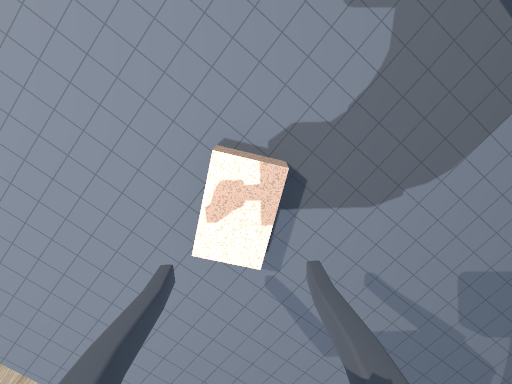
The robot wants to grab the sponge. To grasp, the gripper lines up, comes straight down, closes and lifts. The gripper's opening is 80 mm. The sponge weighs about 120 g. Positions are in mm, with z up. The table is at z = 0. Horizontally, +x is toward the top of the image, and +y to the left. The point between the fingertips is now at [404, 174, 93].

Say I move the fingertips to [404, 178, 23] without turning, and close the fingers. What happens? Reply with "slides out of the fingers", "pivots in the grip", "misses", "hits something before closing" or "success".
success

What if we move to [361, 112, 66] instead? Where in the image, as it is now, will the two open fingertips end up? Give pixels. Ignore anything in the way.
[272, 303] and [380, 300]

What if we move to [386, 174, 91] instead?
[177, 296] and [304, 293]
